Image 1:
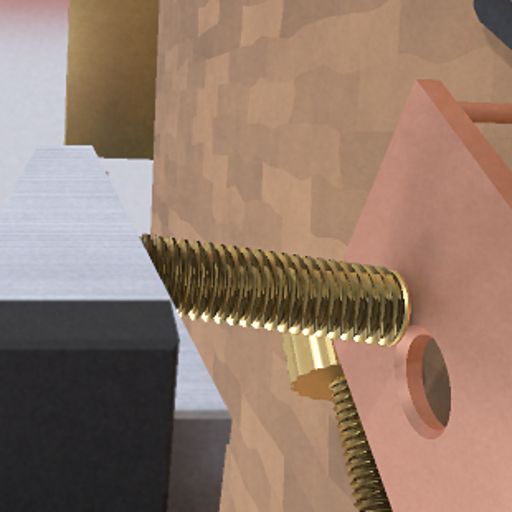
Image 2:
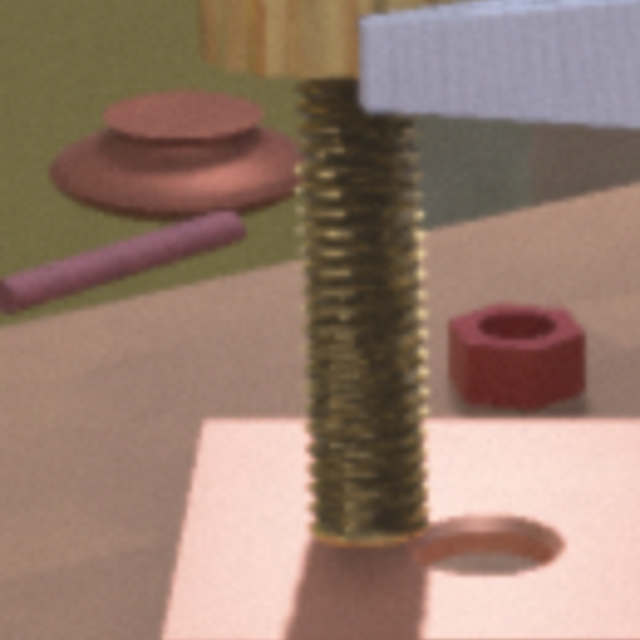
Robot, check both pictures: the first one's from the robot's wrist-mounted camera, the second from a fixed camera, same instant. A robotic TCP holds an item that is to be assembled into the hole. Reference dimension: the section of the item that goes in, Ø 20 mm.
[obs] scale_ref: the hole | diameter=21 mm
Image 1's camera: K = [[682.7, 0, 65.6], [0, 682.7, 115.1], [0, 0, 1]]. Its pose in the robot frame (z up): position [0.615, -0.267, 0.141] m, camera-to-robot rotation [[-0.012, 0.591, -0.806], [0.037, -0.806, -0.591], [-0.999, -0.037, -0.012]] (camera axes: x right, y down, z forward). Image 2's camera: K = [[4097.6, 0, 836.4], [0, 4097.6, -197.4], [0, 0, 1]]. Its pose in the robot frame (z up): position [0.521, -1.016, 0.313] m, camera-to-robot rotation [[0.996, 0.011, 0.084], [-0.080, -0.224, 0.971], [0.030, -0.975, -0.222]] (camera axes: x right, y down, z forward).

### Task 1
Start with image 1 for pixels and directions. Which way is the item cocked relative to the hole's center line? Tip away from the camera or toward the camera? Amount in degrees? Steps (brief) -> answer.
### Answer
If it were straight, the item would be seen about 64° from end-on
It's seen about 61° from end-on
Its tail end leans 64 - 61 = 3° toward the camera, so its tip points away from the camera
Answer: away, 3 deg

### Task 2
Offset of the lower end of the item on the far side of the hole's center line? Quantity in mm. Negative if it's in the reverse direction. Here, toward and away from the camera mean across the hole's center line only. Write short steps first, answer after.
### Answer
Image 1: tip at (390, 307), hole at (420, 380)
Image 2: tip at (369, 529), hole at (486, 545)
Let g be the gap along the axis, d the offset away from image 1's camera, and s the offset downward in image 1
s ≈ -16.9 mm
In image 1 it looks 4.5 mm out along the axis: 0.89 g + 0.46 d + 0.02 s = 4.5
In image 2 it looks 2.4 mm out along the axis: 0.92 g - 0.32 d - 0.23 s = 2.4
Solving: g = 1.2 mm, d = 8.2 mm
Answer: 8.2

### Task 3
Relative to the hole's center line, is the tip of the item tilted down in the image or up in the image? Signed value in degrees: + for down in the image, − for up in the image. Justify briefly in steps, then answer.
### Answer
Tip at (390, 307)
50 mm back along its center line: (197, 280)
If it were straight, that would be at (194, 300)
The difference has a component of 19.8 px up in the image
At about 4.1 px/mm, that's 19.8 / 4.1 = 4.8 mm
Its tail end leans asin(4.8 / 50) = 6° that way, so its tip points down in the image
Answer: 6

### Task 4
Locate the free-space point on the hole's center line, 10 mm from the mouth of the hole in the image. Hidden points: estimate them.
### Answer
(378, 379)

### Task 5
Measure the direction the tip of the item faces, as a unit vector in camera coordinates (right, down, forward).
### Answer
[0.99, 0.15, 0.05]

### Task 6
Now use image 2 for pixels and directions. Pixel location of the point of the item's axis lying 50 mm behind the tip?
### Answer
(360, 219)

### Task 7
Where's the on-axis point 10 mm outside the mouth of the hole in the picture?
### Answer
(487, 485)

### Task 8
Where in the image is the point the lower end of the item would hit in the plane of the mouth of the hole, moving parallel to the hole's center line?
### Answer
(369, 537)

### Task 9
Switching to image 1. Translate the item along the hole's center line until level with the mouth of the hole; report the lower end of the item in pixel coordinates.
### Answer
(395, 307)

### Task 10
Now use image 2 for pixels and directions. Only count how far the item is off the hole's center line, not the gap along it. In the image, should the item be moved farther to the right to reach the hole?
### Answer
Yes

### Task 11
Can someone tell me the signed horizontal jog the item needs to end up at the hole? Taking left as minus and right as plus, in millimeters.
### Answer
+18.4 mm

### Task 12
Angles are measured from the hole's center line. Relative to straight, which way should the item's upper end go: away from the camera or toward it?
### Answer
Its upper end should go toward the camera.

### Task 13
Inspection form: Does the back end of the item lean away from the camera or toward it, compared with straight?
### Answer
The back end leans 7° away from the camera.
